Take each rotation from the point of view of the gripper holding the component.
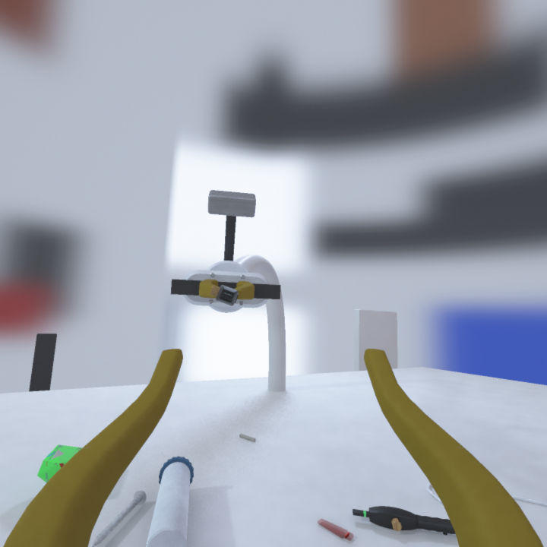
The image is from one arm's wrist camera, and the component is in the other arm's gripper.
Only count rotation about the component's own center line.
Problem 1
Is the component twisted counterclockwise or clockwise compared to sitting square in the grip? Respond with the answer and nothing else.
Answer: counterclockwise
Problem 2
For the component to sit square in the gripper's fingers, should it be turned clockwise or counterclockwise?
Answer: clockwise
